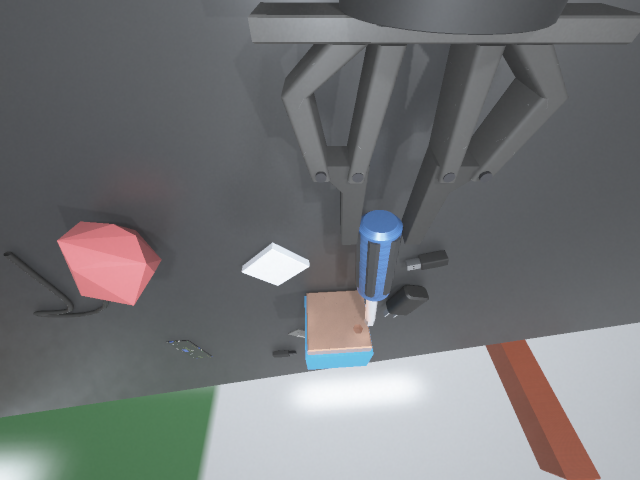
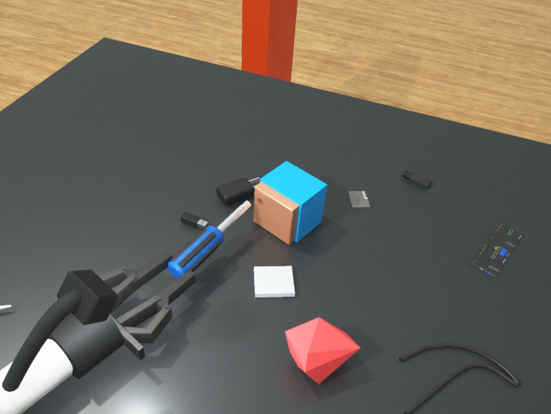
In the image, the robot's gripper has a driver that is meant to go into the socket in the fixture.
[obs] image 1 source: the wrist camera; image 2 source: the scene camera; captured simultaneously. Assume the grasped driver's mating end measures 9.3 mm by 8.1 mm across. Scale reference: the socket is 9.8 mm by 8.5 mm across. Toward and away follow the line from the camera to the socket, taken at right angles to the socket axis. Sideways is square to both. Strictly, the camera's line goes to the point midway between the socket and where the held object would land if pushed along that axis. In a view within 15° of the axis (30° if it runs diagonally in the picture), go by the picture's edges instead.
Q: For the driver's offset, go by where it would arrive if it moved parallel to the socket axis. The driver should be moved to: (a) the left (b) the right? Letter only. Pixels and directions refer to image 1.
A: a
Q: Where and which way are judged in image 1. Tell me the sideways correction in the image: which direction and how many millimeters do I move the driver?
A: Left, 7.9 mm
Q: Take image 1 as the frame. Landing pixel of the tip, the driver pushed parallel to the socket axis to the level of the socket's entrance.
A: [368, 326]
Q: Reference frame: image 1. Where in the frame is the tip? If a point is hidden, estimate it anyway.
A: [369, 322]
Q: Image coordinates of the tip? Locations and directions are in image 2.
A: [248, 203]
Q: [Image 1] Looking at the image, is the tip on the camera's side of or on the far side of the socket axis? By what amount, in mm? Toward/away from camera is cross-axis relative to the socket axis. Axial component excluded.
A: 6.5 mm to the far side
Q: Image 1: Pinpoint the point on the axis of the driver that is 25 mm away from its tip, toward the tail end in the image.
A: [370, 309]
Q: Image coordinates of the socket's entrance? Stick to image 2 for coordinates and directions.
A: [260, 201]
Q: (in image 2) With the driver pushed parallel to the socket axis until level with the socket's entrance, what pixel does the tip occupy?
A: [254, 199]
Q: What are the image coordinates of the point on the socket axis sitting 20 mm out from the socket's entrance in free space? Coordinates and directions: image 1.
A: [360, 321]
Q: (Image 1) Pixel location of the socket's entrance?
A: [357, 328]
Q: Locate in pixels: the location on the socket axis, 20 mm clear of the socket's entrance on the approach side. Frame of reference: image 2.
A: [249, 209]
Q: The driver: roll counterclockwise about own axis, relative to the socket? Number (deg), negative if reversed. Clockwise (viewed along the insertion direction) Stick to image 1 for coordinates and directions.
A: -3
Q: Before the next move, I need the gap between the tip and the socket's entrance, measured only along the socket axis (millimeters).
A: 10.4
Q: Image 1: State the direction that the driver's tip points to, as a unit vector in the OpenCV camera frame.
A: [0.08, 0.68, 0.73]
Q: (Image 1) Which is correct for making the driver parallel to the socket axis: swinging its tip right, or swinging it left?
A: left
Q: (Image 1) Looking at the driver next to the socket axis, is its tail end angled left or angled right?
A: left
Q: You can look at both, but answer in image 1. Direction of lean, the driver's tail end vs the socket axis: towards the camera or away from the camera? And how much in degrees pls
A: 2° away
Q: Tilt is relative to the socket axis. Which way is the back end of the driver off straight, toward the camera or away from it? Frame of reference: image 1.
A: Away from the camera, by 2°.
